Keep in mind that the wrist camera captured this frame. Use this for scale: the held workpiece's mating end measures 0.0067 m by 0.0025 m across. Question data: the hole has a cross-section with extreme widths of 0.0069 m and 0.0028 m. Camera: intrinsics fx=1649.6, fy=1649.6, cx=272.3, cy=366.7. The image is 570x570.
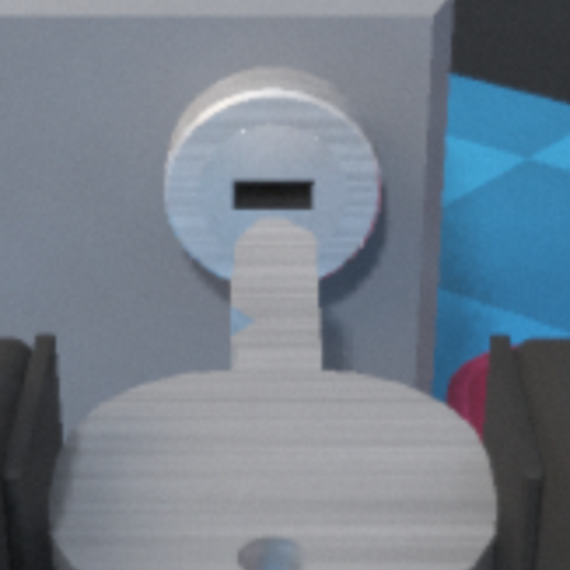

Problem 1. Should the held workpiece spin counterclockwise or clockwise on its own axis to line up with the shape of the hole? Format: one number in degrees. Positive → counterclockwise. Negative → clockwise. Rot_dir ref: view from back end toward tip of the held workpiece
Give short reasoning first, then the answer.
Across its tip, its midline runs from [260, 233] to [285, 233]
Matched to the hole, that would run from [260, 233] to [285, 233]
So it's rolled about 0°
Final answer: 0
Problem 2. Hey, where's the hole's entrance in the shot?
[272, 194]
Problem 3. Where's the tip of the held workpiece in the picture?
[272, 233]
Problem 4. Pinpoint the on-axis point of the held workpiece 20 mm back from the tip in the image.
[272, 354]
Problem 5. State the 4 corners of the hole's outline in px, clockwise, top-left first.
[231, 179], [313, 179], [313, 209], [232, 209]
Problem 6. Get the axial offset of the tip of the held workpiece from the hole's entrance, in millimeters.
7.7
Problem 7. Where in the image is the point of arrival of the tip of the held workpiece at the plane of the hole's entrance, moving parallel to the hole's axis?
[272, 194]
